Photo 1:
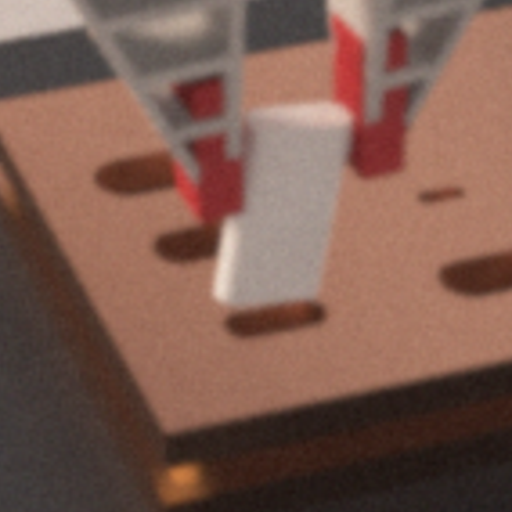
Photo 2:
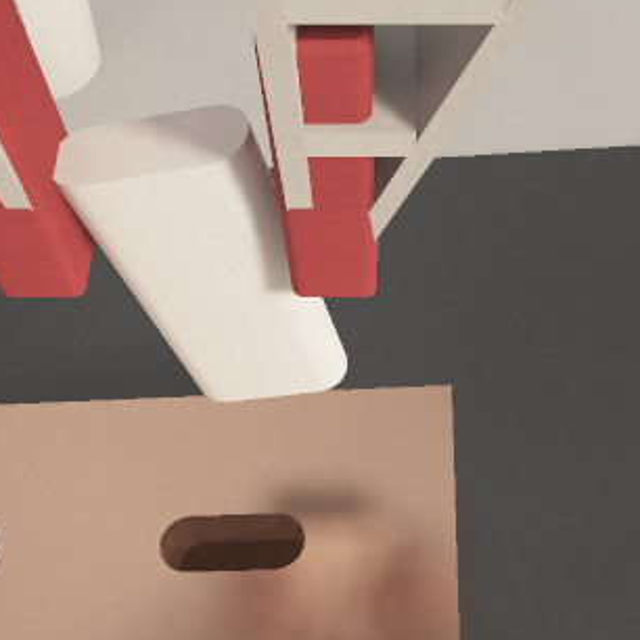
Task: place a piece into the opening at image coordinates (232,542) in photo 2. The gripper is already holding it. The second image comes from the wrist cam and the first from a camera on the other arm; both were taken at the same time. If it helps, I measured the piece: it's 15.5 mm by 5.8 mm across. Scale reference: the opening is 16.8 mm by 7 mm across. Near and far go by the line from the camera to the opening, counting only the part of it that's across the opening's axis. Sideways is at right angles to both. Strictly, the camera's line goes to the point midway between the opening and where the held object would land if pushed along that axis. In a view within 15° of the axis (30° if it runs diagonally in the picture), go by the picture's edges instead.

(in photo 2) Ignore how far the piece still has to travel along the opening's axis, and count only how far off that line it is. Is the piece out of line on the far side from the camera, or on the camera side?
On the far side from the camera, 8 mm.

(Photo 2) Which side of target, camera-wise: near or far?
Far.

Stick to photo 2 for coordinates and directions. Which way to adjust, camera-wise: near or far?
Near.

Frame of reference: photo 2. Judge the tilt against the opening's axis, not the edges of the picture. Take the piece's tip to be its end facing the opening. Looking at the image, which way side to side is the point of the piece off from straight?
Right

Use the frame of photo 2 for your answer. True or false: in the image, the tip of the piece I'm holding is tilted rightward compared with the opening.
True

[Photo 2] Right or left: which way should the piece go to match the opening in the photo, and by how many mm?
Left, 12 mm

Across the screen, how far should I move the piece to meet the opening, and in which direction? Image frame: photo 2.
12 mm to the left
